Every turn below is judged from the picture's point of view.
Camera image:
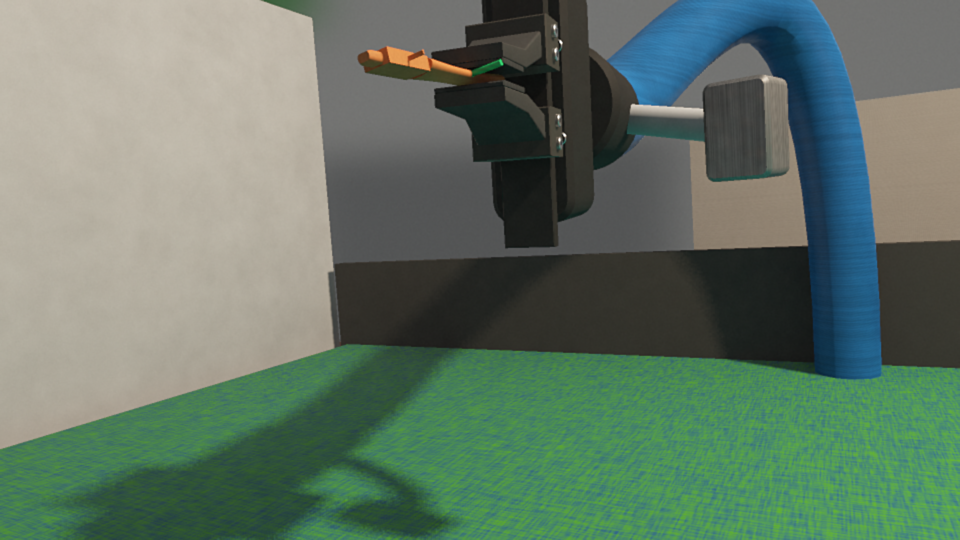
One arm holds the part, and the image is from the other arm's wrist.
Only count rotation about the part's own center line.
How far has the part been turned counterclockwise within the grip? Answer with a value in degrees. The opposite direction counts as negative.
11

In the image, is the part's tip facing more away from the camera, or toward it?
toward

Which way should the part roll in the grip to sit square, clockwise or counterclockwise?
clockwise
